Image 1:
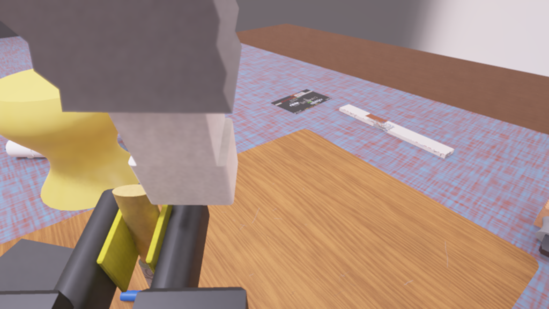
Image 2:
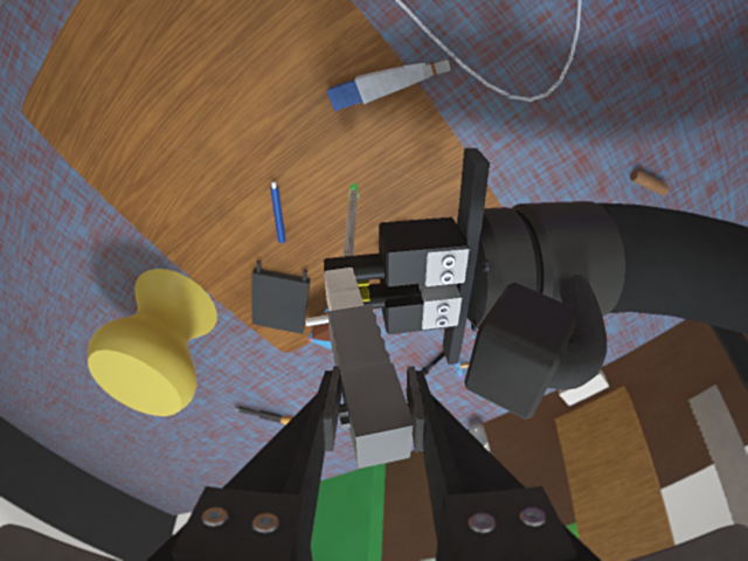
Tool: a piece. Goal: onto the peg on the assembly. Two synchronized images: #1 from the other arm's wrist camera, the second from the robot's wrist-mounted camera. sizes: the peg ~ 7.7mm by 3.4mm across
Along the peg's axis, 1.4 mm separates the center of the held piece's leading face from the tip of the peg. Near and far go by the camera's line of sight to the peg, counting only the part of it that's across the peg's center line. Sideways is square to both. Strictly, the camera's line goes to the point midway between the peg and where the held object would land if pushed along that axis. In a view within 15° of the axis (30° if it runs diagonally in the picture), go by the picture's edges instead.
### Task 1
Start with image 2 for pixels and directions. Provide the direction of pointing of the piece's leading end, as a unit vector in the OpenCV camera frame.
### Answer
[-0.23, -0.62, 0.75]
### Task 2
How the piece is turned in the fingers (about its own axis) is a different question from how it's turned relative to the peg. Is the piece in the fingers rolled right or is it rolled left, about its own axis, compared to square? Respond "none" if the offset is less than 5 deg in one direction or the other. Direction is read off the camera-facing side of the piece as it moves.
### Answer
none
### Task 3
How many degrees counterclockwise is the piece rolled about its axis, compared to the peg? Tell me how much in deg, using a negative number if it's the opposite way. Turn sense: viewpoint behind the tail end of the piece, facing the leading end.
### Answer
-1
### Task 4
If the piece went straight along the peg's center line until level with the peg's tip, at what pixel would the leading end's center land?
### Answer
[339, 282]
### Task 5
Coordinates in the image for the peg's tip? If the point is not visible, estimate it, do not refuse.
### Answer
[343, 305]
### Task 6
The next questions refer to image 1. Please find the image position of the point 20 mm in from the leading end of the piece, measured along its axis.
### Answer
[171, 100]
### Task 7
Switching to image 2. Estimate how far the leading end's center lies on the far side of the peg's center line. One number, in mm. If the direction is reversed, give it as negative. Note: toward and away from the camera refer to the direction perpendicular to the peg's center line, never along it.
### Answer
-12
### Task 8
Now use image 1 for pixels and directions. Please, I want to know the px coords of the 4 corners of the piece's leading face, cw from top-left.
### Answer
[164, 159], [238, 160], [233, 206], [150, 205]
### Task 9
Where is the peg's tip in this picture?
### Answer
[132, 190]
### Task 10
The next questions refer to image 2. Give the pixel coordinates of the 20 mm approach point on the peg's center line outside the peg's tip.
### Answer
[340, 342]
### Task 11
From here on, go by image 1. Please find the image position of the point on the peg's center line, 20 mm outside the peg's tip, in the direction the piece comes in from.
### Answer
[97, 95]
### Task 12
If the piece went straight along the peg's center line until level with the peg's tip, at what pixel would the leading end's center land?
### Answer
[198, 186]
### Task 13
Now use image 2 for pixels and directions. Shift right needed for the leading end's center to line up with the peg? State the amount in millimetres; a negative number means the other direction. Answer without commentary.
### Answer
3
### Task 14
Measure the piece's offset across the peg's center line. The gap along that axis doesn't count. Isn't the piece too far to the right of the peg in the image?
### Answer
No
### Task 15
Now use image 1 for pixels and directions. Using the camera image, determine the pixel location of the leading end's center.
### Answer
[197, 181]
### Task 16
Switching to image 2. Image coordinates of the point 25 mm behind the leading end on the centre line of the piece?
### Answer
[351, 330]
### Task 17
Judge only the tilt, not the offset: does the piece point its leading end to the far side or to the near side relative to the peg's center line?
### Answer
Far side
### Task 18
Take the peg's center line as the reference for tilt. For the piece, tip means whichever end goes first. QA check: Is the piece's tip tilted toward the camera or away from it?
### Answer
The tip is tilted 2° away from the camera.
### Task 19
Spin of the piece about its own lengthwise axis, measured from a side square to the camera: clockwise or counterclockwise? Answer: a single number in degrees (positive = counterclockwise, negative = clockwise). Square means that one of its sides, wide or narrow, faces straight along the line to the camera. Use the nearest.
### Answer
-8
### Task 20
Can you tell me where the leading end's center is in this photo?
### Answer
[339, 284]
